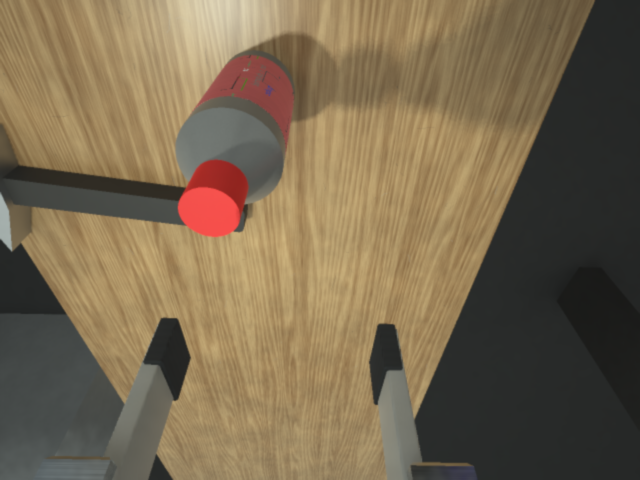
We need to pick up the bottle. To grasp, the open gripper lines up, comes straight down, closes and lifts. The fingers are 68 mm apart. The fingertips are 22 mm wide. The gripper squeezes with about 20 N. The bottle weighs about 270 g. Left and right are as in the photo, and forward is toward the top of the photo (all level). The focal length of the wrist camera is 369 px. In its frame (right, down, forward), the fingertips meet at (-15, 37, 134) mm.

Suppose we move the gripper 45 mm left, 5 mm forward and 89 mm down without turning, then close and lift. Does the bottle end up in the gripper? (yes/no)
yes
